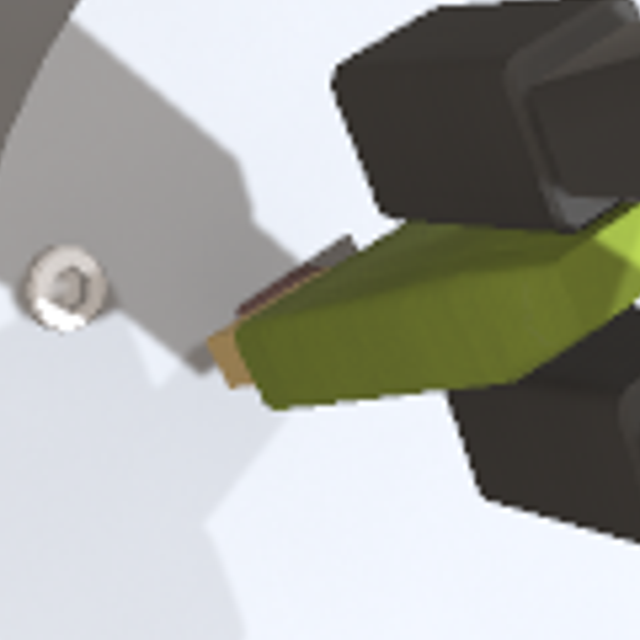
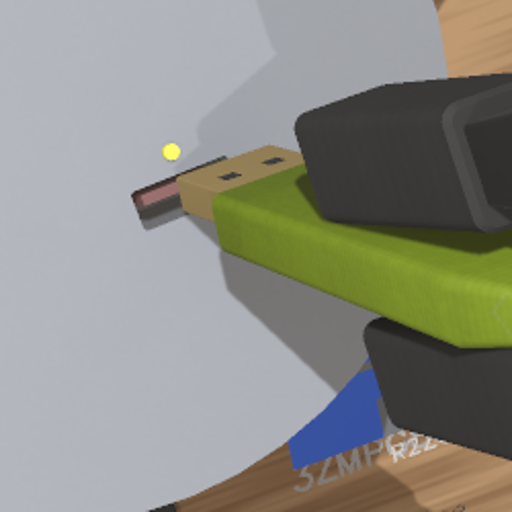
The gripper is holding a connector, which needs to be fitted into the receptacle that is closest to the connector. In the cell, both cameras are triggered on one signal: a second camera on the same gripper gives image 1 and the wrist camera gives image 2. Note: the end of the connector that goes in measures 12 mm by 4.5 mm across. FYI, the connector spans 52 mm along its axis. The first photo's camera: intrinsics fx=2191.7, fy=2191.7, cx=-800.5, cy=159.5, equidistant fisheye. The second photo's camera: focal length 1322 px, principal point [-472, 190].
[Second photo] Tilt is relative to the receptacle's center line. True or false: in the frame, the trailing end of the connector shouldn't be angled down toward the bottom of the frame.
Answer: True
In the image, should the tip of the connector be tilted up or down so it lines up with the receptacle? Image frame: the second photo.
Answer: down
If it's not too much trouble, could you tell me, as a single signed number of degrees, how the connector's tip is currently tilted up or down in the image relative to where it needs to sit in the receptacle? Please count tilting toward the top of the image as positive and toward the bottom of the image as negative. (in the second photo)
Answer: +10°
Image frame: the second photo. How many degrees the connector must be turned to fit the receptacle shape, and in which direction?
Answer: 3° counterclockwise
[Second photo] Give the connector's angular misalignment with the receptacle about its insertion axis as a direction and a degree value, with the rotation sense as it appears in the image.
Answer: clockwise 3 deg
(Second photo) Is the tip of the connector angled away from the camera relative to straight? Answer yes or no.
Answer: no
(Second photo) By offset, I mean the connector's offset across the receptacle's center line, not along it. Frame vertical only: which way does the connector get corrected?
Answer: Toward the bottom
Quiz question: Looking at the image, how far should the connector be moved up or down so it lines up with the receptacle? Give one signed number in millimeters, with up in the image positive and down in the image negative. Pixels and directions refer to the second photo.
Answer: -2.0 mm
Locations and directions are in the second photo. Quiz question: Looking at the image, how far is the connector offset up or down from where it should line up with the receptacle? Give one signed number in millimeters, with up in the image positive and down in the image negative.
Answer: +2.0 mm
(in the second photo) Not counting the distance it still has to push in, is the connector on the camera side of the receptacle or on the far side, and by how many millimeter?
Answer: On the far side, 3.9 mm.
